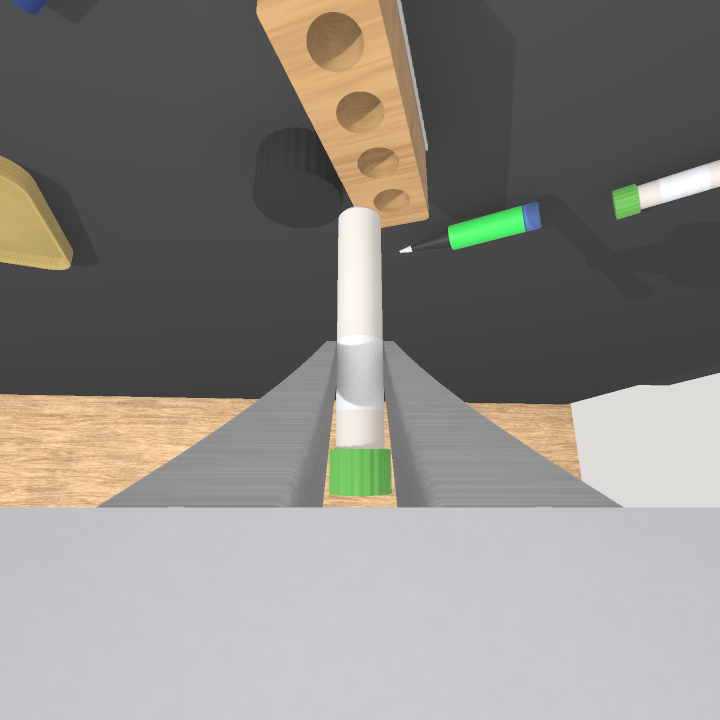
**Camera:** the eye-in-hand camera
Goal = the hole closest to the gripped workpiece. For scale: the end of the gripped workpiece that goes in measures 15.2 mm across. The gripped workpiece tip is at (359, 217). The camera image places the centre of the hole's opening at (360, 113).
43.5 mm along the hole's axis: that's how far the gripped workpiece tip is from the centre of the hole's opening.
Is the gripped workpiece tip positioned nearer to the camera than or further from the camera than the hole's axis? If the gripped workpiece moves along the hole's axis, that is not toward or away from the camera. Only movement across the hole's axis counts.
Further
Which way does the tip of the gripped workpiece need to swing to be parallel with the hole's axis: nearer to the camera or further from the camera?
Further
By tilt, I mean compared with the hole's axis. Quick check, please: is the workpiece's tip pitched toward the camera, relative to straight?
Yes
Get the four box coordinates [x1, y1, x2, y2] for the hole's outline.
[336, 91, 384, 133]
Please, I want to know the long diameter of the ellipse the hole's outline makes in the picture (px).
48 px
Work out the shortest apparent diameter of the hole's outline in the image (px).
42 px
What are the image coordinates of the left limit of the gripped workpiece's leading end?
(340, 217)
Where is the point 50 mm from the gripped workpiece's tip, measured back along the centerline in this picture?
(359, 351)
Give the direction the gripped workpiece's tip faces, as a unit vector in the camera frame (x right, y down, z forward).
[0.00, -0.97, 0.24]
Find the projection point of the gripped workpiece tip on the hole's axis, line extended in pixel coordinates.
(360, 211)
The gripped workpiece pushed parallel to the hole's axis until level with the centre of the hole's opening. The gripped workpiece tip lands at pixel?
(359, 121)
